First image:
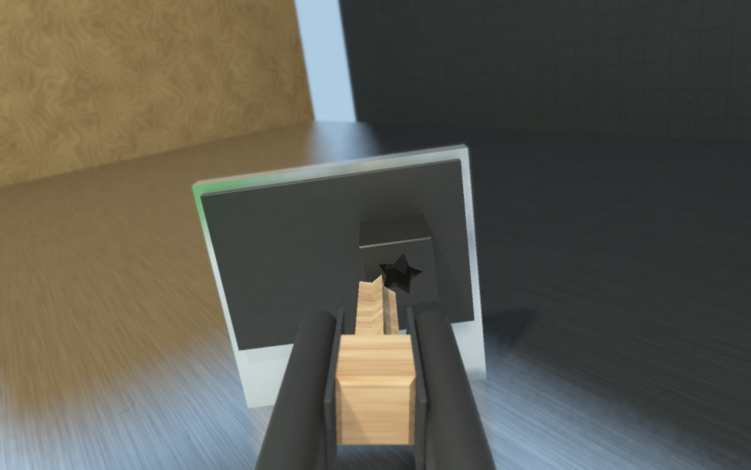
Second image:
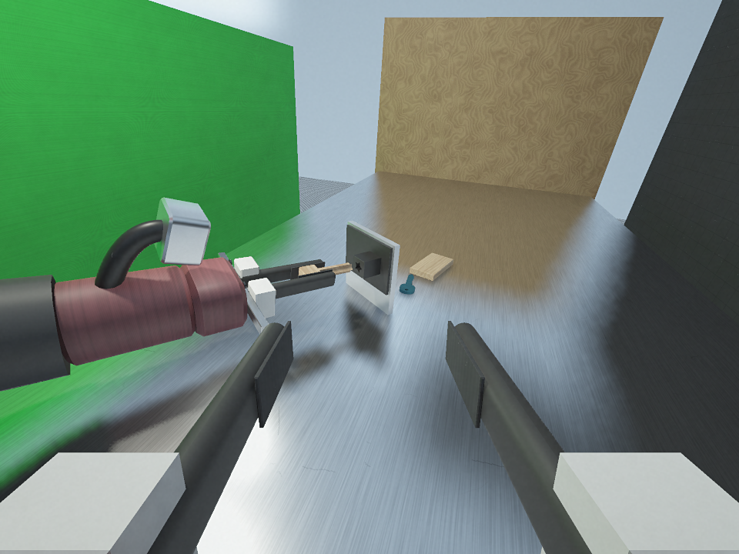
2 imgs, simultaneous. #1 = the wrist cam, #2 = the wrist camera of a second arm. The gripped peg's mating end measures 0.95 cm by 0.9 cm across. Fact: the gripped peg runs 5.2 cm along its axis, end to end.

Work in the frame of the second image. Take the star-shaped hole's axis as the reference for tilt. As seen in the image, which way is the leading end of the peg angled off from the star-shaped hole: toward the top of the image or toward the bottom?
bottom
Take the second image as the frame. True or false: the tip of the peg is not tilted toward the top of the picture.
True
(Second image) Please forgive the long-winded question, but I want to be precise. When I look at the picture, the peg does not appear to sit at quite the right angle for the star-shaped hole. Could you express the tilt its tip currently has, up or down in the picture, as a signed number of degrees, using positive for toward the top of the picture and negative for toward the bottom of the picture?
-3.0°
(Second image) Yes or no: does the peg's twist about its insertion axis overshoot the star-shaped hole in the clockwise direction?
Yes
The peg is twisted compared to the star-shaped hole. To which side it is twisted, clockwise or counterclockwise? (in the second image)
Clockwise
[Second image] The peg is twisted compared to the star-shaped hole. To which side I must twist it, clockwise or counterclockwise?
Counterclockwise
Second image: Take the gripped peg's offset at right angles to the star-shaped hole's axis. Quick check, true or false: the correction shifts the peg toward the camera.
True
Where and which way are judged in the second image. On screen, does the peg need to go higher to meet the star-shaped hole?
No
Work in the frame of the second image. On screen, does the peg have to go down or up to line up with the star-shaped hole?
Down
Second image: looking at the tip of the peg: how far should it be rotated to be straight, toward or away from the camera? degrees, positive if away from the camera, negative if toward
-1.5°
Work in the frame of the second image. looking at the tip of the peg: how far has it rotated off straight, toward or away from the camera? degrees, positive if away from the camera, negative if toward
+1.5°
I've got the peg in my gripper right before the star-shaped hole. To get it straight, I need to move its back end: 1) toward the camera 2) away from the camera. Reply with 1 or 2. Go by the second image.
2
